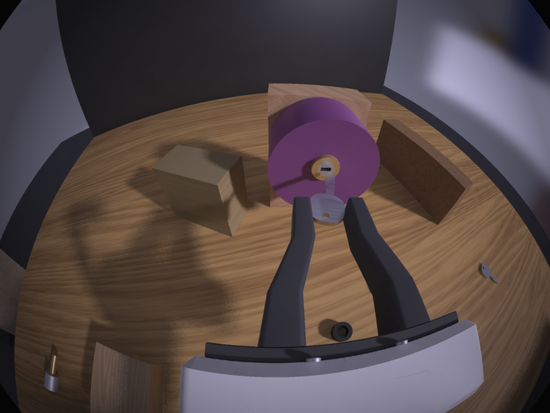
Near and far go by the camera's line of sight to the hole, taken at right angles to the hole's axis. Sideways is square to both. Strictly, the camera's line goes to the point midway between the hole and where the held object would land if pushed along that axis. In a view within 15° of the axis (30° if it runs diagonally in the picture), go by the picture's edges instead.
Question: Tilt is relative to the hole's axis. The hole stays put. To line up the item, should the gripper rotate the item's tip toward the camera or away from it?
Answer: Rotate the tip 7° toward the camera.
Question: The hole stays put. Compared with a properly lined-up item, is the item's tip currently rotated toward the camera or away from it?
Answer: The tip is rotated 7° away from the camera.
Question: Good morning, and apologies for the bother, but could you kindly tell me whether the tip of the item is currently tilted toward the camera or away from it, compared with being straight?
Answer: Away
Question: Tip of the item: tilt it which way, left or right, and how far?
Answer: 14° to the left
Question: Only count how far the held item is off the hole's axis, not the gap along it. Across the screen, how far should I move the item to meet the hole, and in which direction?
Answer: 2.3 mm to the left
